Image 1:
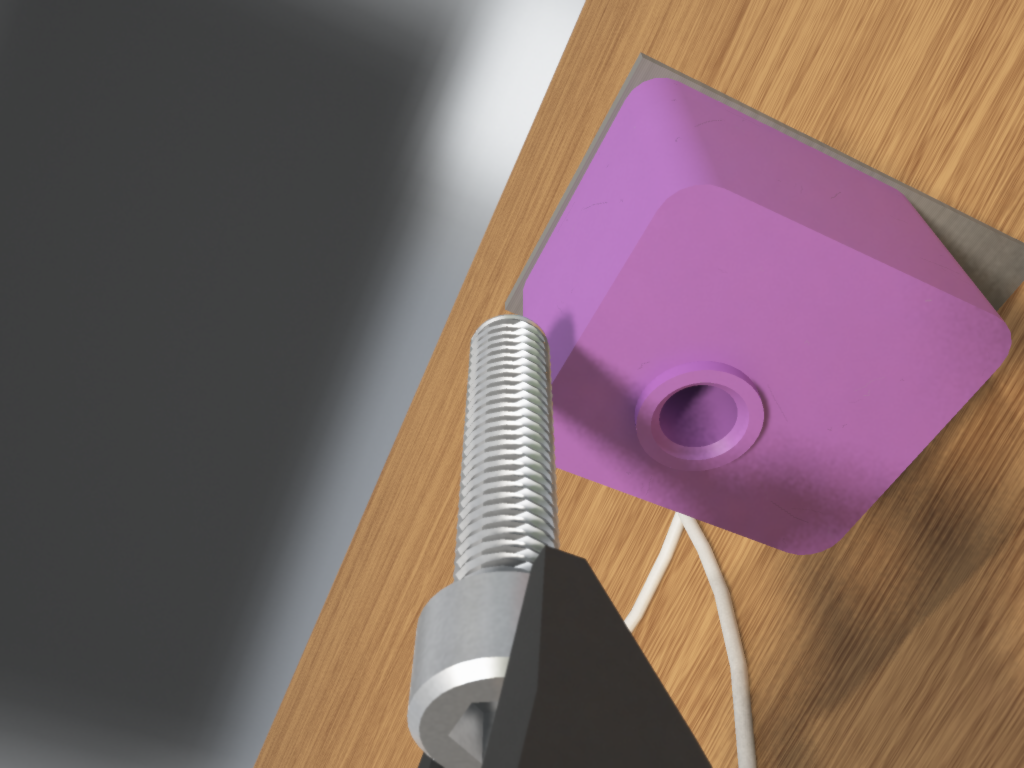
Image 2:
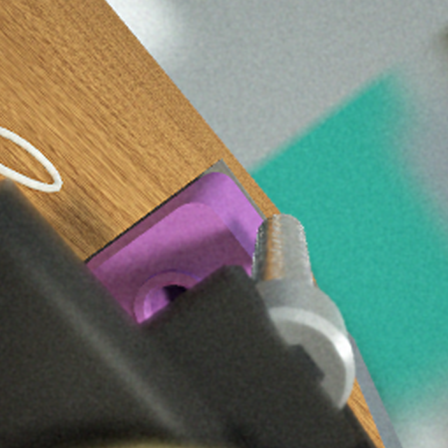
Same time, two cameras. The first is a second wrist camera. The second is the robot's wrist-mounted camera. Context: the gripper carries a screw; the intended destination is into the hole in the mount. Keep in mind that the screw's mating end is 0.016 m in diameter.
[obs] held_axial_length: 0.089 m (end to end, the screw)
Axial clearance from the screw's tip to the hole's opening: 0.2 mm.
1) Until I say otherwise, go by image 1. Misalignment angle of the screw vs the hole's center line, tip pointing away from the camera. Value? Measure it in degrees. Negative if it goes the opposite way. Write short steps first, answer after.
If it were straight, the screw would be seen about 33° from end-on
It's seen about 33° from end-on
Its rear end leans 33 - 33 = 0°
=> 0
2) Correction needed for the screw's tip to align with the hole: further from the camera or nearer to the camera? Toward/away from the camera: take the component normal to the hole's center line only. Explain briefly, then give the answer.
Image 1: tip at (509, 346), hole at (699, 422)
Image 2: tip at (281, 236), hole at (174, 309)
Let g be the gap along the axis, d the offset away from image 1's camera, and s the offset to the right in image 1
s ≈ -36.2 mm
In image 1 it looks -23.7 mm out along the axis: 0.63 g + 0.77 d + 0.11 s = -23.7
In image 2 it looks 21.3 mm across the axis (right is positive): -0.99 d + 0.12 s = 21.3
Solving: g = 0.4 mm, d = -25.9 mm
=> further
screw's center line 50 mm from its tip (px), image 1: (507, 518)
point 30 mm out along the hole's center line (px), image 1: (725, 520)
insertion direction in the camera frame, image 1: [0.00, -0.57, 0.82]
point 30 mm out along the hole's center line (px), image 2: (154, 351)
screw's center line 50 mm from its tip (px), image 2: (281, 293)
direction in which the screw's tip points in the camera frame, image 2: [0.00, -0.29, 0.96]
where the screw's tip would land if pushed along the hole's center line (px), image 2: (281, 236)
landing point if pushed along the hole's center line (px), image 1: (509, 345)
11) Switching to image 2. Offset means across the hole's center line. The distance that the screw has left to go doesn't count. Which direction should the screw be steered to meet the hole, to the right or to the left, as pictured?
It should be steered to the left.
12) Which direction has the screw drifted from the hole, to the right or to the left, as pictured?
It has drifted to the right.
